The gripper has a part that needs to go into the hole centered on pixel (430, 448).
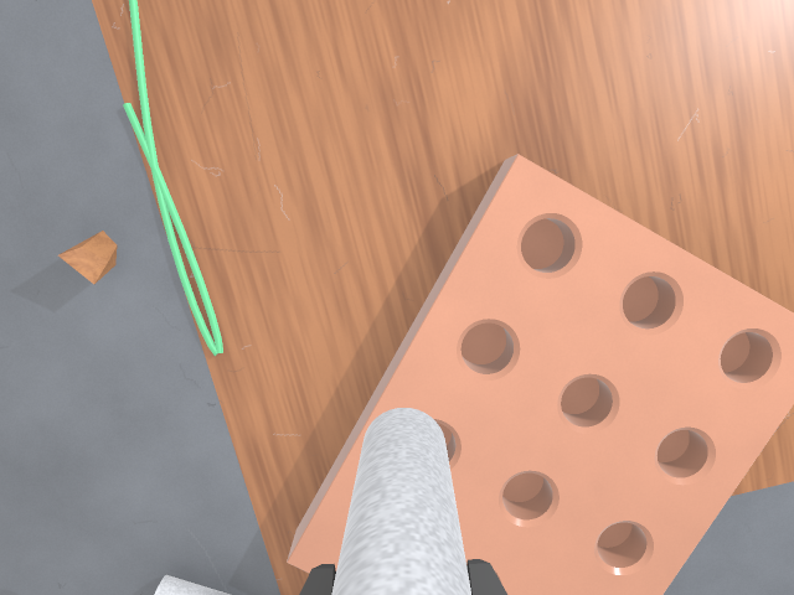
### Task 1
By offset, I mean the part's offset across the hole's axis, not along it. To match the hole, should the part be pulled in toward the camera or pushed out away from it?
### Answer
Pushed out

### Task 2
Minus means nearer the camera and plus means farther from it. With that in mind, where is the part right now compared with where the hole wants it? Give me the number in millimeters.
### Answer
-40.3 mm

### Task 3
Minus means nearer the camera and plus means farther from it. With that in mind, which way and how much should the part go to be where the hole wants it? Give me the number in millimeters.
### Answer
+40.3 mm

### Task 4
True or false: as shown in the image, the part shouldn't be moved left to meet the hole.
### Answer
True

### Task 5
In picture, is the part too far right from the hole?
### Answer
No

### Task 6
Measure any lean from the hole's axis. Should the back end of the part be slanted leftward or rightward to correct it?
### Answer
It should be slanted rightward.

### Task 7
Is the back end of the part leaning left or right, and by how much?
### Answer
Left, 1.6°

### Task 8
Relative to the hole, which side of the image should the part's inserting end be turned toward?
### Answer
Left
